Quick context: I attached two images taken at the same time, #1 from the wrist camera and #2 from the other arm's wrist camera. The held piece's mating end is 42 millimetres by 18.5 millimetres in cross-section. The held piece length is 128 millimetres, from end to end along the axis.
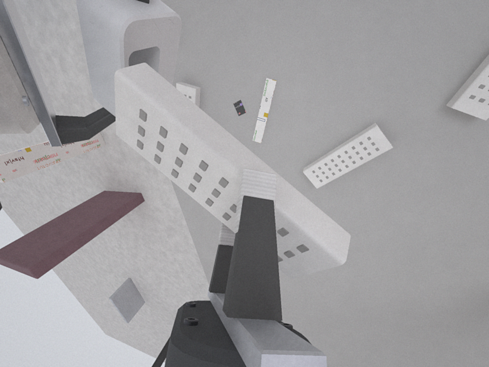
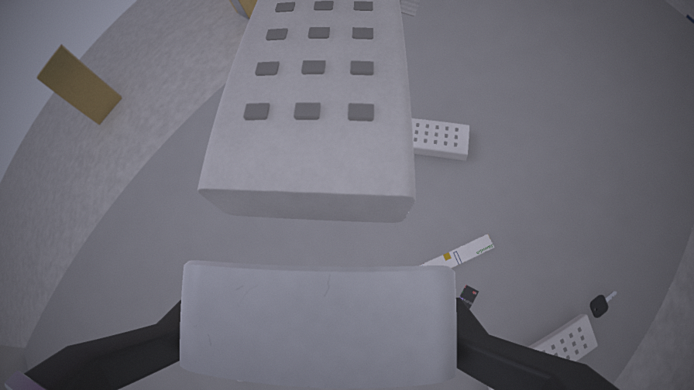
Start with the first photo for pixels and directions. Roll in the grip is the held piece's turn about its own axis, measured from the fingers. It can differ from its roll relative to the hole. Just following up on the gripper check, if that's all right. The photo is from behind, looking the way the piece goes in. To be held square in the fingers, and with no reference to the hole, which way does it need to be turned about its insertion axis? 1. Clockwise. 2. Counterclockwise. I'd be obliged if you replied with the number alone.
2

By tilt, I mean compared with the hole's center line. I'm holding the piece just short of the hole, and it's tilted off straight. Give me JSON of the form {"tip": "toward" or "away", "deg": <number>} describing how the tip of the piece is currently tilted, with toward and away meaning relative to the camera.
{"tip": "toward", "deg": 1.8}

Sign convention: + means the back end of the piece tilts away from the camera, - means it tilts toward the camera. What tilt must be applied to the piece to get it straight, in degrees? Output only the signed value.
-1.8

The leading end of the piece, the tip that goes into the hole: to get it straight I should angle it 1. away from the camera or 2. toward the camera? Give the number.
1

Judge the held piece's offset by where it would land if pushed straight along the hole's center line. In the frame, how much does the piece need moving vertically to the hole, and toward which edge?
12 mm, toward the top edge

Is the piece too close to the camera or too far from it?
Too close

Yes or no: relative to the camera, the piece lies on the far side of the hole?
No
